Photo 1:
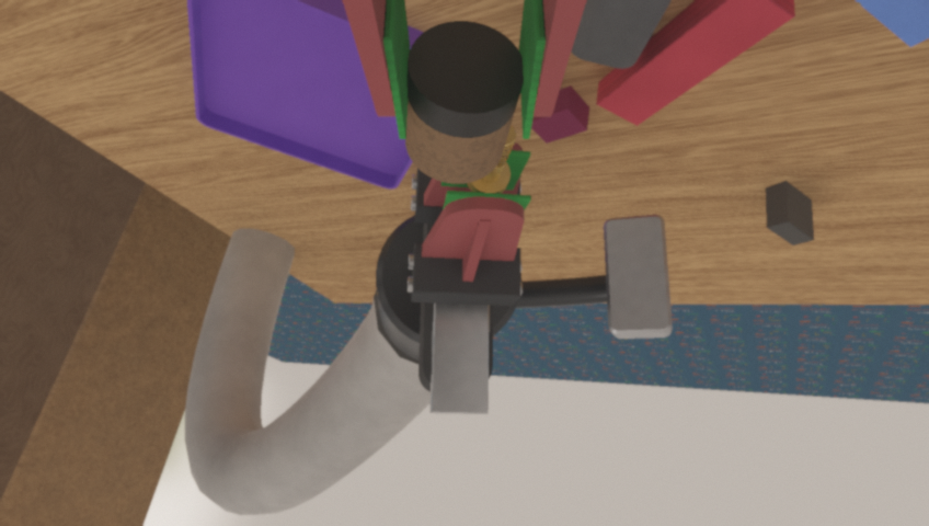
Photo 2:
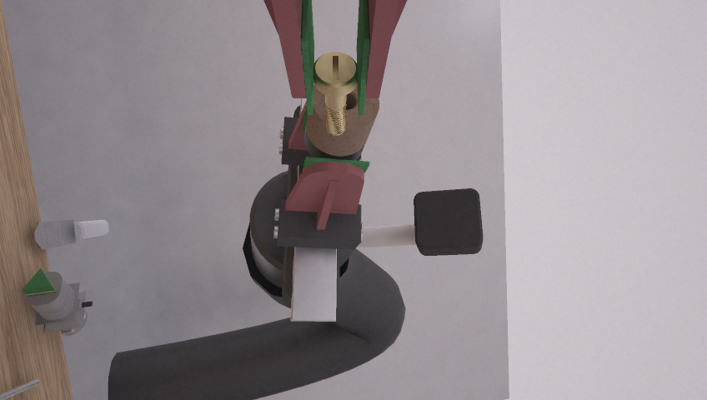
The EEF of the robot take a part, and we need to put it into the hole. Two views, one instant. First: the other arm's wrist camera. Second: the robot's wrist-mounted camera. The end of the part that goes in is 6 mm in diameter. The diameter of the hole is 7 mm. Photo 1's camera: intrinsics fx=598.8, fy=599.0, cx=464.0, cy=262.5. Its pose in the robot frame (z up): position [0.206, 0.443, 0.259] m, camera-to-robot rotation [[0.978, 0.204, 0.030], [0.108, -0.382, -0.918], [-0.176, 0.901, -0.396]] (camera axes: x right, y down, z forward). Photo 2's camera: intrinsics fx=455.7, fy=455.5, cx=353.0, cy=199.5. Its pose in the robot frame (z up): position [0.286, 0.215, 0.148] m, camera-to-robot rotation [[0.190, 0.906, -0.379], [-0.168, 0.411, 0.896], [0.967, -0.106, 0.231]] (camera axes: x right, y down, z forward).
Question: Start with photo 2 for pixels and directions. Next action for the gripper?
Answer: Swing the part's back end 8.7° to the right, pivoting on its tip. Move the part 0.6 mm to the right and 11.8 mm further from the camera. Then push it straight in.
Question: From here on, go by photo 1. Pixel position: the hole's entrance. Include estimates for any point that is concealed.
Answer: x=454, y=141
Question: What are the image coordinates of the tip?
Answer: x=504, y=133
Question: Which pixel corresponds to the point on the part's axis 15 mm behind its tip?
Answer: x=493, y=161
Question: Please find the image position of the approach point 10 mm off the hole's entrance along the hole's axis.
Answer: x=450, y=165
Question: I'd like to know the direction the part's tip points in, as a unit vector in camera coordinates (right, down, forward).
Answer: [0.11, -0.25, -0.96]
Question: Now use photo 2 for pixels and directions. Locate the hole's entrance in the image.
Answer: x=345, y=99
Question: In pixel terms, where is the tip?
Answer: x=335, y=127
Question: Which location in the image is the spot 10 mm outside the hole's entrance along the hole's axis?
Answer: x=351, y=79
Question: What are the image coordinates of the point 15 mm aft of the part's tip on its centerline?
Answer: x=335, y=96
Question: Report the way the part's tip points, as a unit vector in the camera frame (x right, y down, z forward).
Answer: [-0.03, 0.42, 0.91]
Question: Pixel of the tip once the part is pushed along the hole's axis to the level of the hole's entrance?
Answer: x=335, y=128
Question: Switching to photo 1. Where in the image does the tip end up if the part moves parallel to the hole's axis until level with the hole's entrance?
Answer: x=504, y=132
